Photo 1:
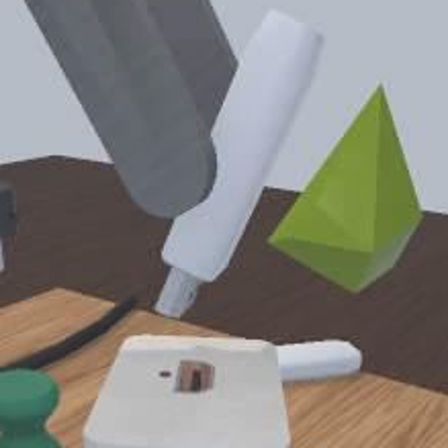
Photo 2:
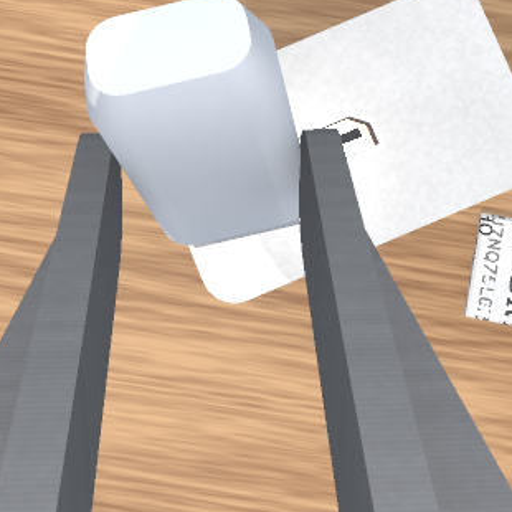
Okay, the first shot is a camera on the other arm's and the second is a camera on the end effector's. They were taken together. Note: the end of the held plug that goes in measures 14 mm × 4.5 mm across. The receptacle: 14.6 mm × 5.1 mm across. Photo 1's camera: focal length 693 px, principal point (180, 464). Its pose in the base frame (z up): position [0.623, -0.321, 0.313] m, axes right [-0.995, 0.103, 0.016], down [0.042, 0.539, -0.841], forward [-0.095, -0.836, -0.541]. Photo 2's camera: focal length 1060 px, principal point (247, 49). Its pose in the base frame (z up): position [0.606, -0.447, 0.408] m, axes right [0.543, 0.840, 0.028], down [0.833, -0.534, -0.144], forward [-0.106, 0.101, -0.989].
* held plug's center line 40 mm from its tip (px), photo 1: (273, 84)
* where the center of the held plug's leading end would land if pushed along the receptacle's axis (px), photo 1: (173, 350)

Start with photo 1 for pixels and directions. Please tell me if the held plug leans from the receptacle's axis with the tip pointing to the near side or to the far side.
far side

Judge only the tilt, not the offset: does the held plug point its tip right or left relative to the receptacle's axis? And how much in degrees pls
left, 22°

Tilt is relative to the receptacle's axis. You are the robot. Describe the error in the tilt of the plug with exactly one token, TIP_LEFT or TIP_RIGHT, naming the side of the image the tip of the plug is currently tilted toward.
TIP_LEFT
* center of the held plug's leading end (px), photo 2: (244, 220)
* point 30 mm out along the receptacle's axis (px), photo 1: (201, 194)
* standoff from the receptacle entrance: 8.6 mm
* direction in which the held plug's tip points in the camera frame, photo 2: [0.14, 0.47, 0.87]
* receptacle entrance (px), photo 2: (323, 147)
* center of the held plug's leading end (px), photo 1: (174, 306)
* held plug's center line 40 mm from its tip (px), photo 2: (185, 85)
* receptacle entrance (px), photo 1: (195, 376)

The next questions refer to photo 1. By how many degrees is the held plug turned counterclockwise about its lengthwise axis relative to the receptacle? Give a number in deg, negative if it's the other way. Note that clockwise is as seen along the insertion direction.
-10

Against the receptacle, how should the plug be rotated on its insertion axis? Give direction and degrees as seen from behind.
Anticlockwise 10°
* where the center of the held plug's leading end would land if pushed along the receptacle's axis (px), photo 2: (247, 217)
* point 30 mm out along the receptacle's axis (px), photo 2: (329, 141)

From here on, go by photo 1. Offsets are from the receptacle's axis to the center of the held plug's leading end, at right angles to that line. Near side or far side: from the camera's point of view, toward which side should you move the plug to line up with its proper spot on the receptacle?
Near side

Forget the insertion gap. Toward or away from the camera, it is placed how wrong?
Too far away from the camera
